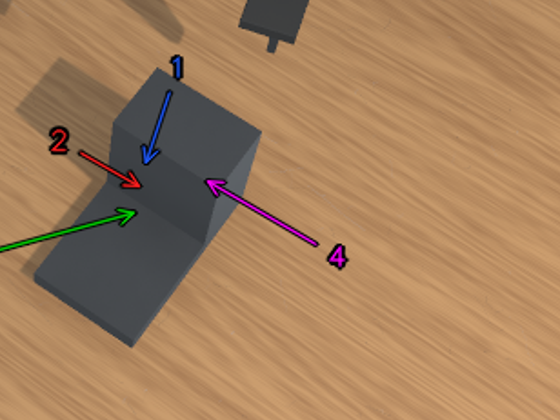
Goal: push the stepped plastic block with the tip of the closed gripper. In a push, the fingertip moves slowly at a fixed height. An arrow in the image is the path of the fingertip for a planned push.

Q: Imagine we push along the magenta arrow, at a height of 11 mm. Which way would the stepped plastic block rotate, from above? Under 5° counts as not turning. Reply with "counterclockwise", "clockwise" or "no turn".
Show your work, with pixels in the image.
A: The push goes from (316, 244) to (208, 181).
In the image, it goes mostly left.
The center of mass is at (167, 184). Projected to the push's height, it's at (164, 200).
The push's line passes above the center of mass.
Pushing left, above the center of mass, turns it counterclockwise.
Answer: counterclockwise
